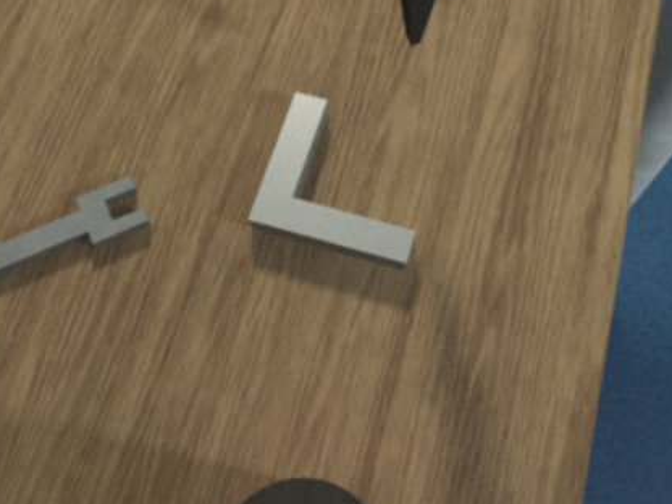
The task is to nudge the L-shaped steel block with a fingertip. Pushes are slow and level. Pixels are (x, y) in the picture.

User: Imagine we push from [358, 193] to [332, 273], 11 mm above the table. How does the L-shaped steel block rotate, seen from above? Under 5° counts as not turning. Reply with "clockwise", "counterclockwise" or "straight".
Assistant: clockwise
